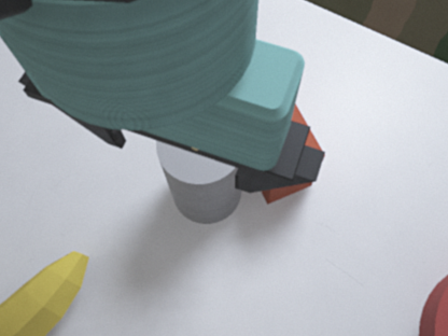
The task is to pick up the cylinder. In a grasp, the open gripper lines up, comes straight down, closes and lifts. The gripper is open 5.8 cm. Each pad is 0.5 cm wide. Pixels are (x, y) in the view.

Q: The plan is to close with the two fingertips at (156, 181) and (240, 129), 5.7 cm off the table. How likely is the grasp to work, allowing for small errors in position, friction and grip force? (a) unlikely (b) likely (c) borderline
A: b
